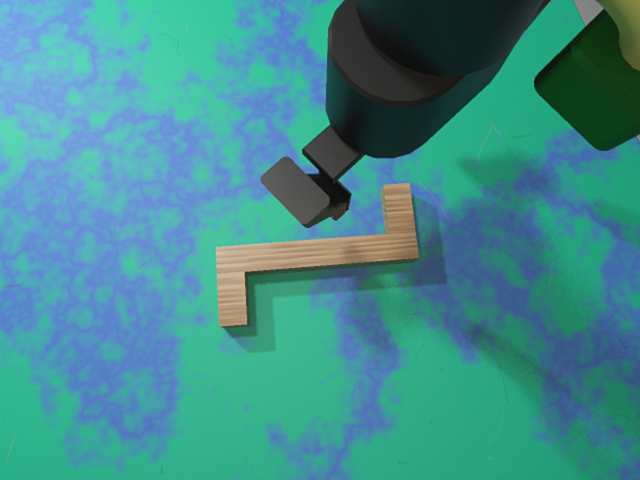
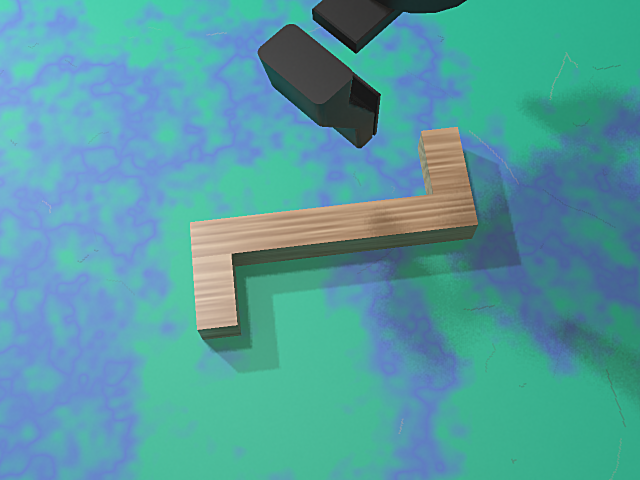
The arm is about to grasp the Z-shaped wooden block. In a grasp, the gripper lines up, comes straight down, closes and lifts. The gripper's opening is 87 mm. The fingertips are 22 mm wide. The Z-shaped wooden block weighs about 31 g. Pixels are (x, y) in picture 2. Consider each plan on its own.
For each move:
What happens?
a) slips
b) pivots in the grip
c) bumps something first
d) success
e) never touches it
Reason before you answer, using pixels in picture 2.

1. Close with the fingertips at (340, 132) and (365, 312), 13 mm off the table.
Way in: clear.
The fingers overlap it by 4 mm from their tips.
Width at the pads: 16 mm
Once gripped, the pads press on it head-on.
Weight: about 31 g
Center of mass: (333, 230), 9 mm horizontally from the middle of where it's gripped
The pads can hold that.
Answer: d

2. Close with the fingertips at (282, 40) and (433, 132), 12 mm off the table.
Way in: a finger hits the Z-shaped wooden block at (433, 129).
Answer: c

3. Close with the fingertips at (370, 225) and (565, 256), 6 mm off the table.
Way in: a finger hits the Z-shaped wooden block at (367, 238).
Answer: c

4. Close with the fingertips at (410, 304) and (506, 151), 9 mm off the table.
Way in: clear.
The fingers overlap it by 7 mm from their tips.
They meet a corner or a slope.
That's too steep for friction to hold.
Answer: a

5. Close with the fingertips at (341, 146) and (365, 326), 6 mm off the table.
Way in: clear.
The fingers overlap it by 11 mm from their tips.
Width at the pads: 16 mm
Once gripped, the pads press on it head-on.
Weight: about 31 g
Center of mass: (333, 230), 9 mm horizontally from the middle of where it's gripped
The pads can hold that.
Answer: d

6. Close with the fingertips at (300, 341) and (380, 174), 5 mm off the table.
Way in: clear.
The fingers overlap it by 12 mm from their tips.
Width at the pads: 29 mm
Once gripped, the pads press on it head-on.
Weight: about 31 g
Center of mass: (333, 230), 8 mm horizontally from the middle of where it's gripped
The pads can hold that.
Answer: d

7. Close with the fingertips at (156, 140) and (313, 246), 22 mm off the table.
Way in: clear.
Between the pads: nothing. They close 6 mm short of it.
Answer: e

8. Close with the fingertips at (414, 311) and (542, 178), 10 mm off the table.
Way in: clear.
The fingers overlap it by 7 mm from their tips.
They meet a corner or a slope.
That's too steep for friction to hold.
Answer: a
